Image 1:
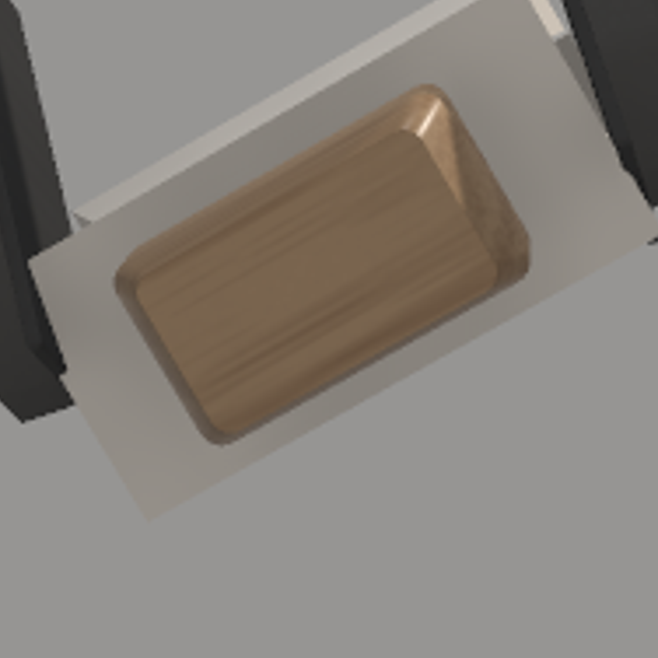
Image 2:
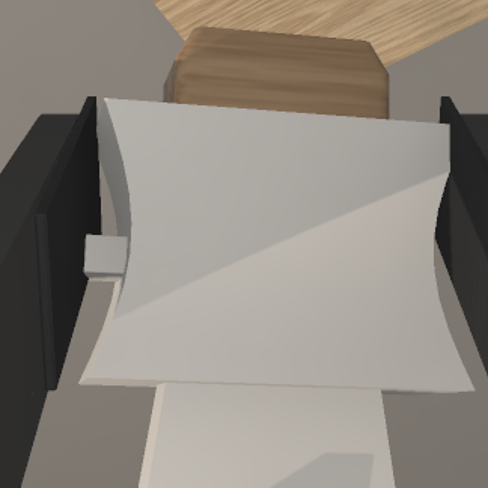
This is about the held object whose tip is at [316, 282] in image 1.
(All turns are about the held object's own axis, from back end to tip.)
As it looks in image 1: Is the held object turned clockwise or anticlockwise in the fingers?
anticlockwise
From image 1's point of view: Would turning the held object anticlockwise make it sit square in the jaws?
no
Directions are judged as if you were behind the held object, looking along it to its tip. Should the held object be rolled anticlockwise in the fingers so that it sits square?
yes
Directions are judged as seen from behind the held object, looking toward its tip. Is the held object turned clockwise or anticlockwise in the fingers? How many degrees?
clockwise, 11 degrees
